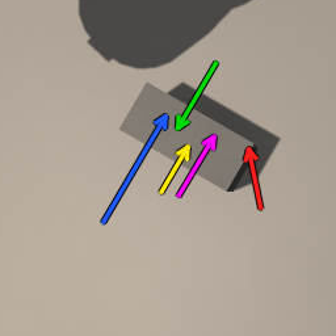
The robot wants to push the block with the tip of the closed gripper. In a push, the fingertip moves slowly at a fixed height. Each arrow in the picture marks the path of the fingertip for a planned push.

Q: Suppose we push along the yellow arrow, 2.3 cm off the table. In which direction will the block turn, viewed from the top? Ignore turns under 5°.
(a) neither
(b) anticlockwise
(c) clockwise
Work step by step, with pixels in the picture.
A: The push goes from [161, 192] to [187, 147].
In the picture, it goes mostly up.
The center of mass is at [192, 139].
The push's line passes through the center of mass.
Pushing up, through the center of mass, slides it with almost no turn.
Answer: a
